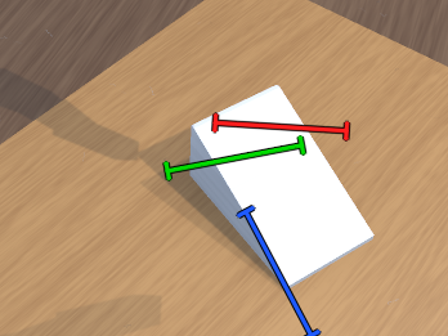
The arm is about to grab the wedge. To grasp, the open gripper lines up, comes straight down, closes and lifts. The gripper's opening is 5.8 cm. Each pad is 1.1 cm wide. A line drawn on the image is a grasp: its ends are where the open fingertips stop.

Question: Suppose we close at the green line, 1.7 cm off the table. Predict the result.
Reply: A finger hits the wedge on the way in.
